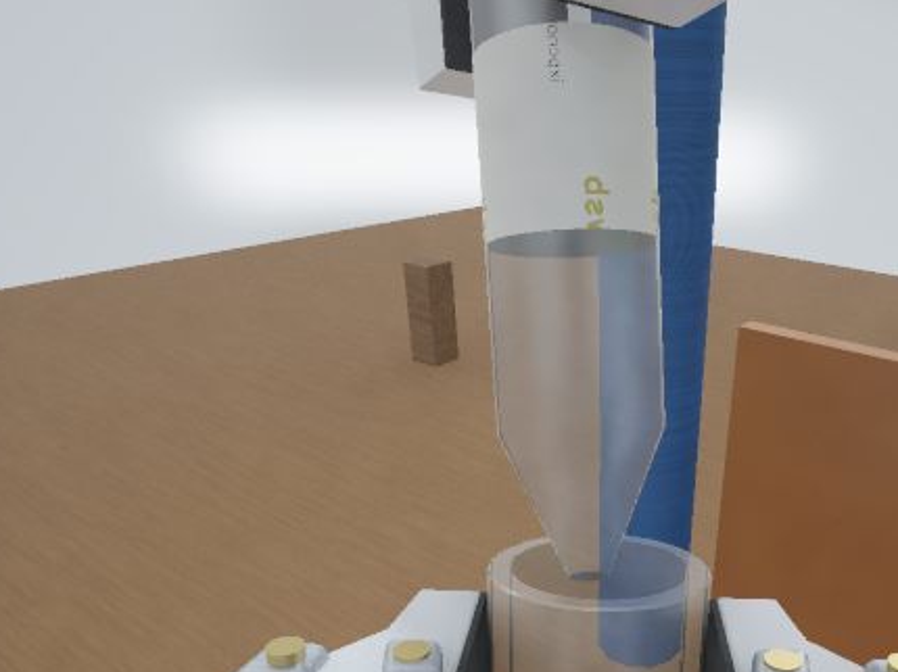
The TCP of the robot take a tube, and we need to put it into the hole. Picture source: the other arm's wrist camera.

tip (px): (588, 576)
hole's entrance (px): (599, 566)
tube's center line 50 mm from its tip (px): (570, 201)
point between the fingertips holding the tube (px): (555, 49)
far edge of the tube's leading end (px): (588, 571)
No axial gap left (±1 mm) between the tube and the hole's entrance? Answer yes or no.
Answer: yes
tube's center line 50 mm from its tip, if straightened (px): (598, 193)
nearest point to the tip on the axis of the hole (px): (599, 562)
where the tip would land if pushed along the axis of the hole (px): (588, 580)
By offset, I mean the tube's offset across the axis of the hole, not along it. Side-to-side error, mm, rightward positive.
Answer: -1.5 mm
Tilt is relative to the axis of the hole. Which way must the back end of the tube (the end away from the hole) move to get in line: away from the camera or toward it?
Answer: Toward it
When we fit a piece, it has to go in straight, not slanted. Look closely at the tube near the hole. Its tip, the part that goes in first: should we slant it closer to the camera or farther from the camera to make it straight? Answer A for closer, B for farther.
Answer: B
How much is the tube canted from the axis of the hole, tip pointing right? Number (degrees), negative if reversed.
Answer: +4
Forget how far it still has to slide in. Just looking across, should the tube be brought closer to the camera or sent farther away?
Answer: farther away
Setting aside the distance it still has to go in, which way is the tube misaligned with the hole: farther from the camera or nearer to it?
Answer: Nearer
